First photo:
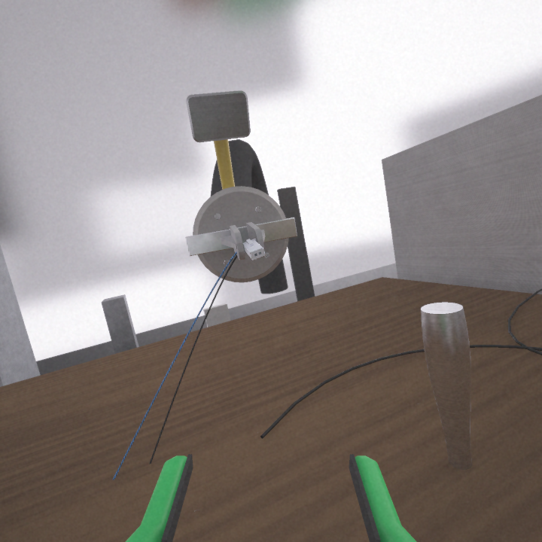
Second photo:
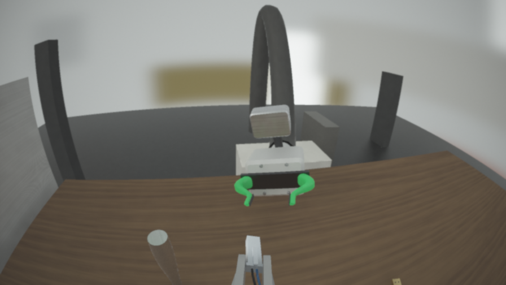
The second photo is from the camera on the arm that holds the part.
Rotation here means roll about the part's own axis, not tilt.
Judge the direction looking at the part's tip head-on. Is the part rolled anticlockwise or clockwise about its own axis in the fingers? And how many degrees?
10 deg anticlockwise
